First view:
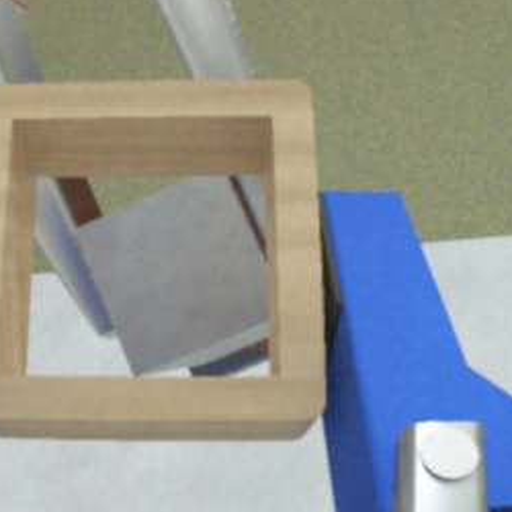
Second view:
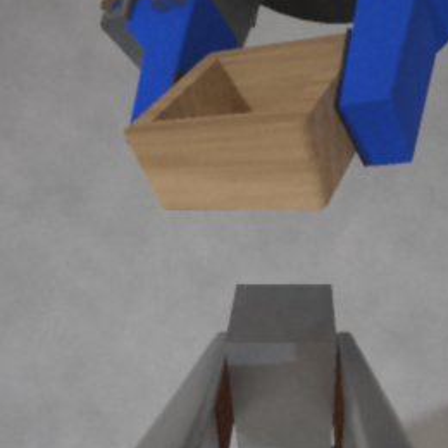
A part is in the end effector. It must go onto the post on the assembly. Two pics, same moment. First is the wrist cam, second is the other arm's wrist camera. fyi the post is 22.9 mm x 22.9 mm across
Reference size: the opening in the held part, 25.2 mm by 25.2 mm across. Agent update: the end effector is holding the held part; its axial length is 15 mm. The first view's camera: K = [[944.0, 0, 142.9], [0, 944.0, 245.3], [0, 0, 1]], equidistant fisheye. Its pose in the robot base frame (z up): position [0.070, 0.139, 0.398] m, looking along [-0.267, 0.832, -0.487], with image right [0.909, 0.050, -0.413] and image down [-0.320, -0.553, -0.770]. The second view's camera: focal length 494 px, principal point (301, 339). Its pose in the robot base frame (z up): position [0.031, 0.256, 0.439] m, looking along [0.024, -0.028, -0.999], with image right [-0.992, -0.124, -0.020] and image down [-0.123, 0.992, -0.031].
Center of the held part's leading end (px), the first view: (148, 285)
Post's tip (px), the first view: (176, 271)
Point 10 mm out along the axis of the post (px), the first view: (161, 266)
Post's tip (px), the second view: (282, 310)
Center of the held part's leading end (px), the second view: (271, 159)
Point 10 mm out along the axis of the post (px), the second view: (281, 271)
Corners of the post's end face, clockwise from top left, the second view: (236, 283), (331, 283), (337, 342), (224, 342)
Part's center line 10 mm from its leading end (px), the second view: (256, 107)
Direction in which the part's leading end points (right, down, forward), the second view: [0.23, 0.66, 0.71]
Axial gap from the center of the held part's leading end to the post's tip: 32 mm
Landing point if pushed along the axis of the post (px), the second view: (276, 299)
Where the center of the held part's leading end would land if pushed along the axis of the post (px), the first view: (198, 297)

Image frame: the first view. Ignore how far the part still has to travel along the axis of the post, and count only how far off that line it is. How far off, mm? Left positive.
-3 mm

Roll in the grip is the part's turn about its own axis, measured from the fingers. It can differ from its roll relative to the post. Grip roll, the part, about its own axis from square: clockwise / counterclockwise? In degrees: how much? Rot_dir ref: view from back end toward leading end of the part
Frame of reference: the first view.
1° clockwise

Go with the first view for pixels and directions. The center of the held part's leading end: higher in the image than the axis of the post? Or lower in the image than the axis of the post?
Lower

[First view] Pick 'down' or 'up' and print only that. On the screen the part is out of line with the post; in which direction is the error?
down

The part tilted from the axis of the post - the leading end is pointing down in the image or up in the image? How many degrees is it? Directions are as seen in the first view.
14° down

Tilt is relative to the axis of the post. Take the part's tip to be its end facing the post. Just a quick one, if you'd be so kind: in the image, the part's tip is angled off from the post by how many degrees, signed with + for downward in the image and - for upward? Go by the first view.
+14°

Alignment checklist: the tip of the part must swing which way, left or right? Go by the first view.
right

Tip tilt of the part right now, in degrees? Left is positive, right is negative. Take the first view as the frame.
+9°

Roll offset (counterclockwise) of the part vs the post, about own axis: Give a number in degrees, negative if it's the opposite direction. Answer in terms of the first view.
-22

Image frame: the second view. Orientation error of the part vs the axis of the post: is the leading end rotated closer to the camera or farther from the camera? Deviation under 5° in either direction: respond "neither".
Farther

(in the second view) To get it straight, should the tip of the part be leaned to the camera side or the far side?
Lean it 9° to the camera side.

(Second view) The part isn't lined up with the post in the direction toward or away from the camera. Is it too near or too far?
Too far

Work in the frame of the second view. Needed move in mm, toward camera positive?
5 mm
